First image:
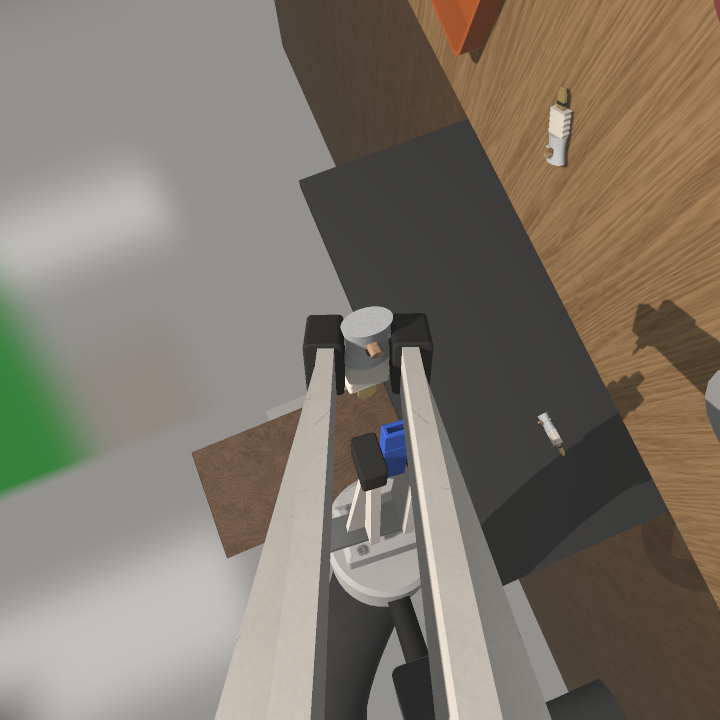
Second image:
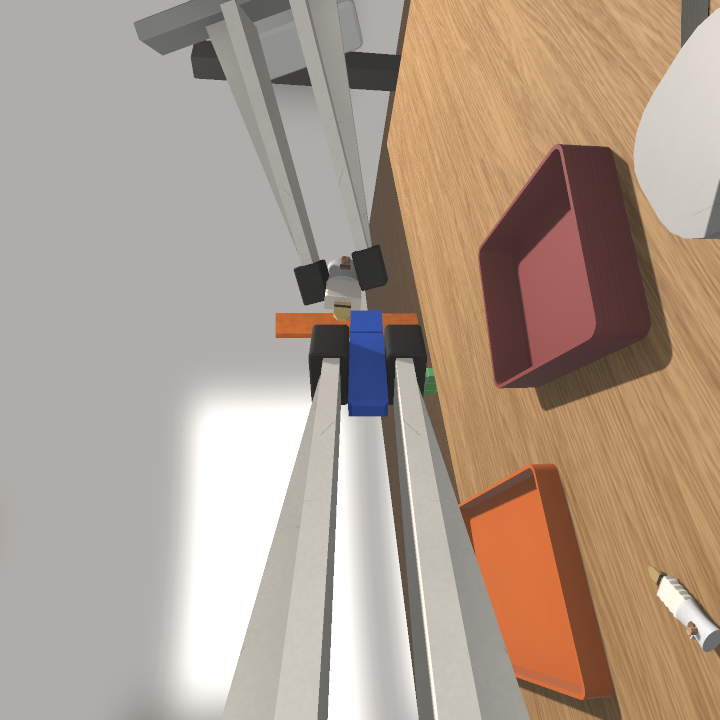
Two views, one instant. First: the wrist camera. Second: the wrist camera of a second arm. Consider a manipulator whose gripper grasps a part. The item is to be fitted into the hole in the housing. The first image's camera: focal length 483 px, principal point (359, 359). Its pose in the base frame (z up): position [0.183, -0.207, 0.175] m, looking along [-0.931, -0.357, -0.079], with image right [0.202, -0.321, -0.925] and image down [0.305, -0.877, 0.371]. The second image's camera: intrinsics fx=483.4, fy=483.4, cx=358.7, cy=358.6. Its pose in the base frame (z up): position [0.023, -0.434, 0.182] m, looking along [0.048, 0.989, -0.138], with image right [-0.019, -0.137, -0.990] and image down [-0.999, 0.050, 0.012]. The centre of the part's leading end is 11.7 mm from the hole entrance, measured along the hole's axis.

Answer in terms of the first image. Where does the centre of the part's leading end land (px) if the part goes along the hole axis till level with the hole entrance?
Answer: (366, 413)
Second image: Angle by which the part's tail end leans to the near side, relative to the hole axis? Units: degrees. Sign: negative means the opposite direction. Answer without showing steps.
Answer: 0.0
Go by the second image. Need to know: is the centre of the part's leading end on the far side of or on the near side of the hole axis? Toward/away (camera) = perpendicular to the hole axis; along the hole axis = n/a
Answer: far side
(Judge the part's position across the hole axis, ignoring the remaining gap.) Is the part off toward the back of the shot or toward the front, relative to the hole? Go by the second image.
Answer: Toward the back
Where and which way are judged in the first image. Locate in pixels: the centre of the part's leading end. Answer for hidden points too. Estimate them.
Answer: (366, 397)
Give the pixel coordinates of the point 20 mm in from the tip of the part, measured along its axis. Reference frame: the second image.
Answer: (343, 291)
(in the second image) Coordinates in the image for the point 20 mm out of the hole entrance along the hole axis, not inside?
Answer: (365, 286)
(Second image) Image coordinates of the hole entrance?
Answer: (366, 316)
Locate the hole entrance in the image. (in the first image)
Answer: (396, 428)
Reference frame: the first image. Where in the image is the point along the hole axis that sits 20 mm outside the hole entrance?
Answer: (400, 400)
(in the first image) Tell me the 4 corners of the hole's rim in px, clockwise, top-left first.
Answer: (386, 428), (404, 422), (406, 428), (388, 433)
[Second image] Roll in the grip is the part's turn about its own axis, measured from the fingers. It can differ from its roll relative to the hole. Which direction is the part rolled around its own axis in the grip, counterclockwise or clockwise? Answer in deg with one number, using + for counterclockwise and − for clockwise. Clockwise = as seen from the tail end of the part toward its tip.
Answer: 21.9
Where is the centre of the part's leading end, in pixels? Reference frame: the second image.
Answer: (341, 320)
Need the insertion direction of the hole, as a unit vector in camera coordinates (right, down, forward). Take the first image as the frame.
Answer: [0.01, 0.53, 0.85]
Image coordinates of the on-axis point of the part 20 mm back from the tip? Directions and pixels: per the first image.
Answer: (366, 364)
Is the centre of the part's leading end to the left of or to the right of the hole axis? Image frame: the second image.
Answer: left
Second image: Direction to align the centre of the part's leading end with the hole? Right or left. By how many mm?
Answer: 7.8 mm right
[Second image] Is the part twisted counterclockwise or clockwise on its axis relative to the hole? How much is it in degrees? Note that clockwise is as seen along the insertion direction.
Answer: 5.8° counterclockwise
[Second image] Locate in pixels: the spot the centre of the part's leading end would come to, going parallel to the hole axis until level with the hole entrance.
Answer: (340, 339)
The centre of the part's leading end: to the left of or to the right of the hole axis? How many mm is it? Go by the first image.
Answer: 10.4 mm left
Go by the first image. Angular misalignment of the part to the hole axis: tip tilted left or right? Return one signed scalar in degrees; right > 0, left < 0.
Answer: -0.1
